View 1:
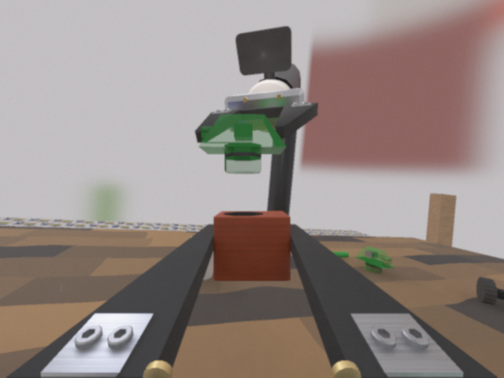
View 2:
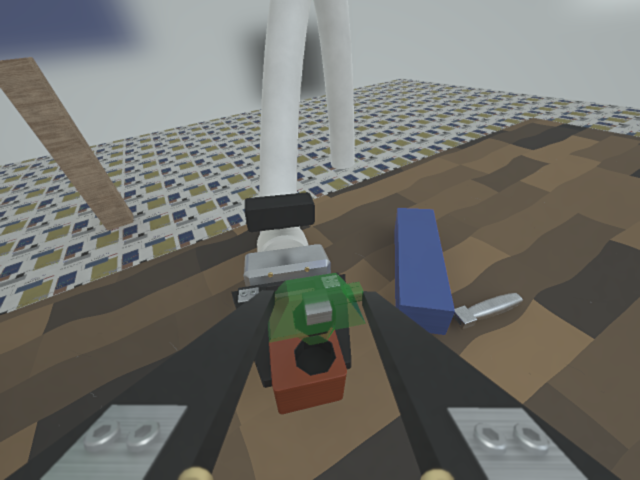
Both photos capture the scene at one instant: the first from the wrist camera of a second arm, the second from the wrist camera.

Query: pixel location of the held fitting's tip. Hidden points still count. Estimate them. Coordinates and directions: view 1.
(243, 172)

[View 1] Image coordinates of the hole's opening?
(243, 213)

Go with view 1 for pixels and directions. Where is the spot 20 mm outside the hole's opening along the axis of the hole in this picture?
(243, 181)

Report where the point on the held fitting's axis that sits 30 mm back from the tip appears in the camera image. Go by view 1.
(243, 124)

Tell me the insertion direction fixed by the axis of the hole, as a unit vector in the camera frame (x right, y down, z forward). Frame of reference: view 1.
[0.00, 1.00, 0.00]

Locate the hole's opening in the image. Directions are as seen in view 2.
(314, 354)

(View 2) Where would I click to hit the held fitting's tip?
(314, 326)

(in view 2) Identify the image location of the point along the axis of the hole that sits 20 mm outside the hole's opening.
(314, 335)

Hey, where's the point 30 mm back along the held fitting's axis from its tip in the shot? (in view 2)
(313, 291)

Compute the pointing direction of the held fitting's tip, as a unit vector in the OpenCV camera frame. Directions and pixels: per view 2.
[-0.01, 0.79, 0.62]

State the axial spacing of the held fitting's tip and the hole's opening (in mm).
25.5 mm

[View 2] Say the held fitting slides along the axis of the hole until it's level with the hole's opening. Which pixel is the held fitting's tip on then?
(314, 350)

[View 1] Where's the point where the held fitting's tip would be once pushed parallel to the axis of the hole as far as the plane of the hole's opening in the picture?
(243, 214)

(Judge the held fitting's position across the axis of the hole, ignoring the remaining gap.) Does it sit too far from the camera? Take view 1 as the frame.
No.

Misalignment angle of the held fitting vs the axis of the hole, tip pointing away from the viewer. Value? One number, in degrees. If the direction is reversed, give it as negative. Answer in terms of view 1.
0.2

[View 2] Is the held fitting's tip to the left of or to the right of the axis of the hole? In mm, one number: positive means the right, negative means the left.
-0.3

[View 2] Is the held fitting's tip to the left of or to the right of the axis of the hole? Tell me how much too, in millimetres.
left, 0.3 mm

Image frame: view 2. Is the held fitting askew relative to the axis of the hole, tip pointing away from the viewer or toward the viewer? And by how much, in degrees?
toward, 0.1 deg
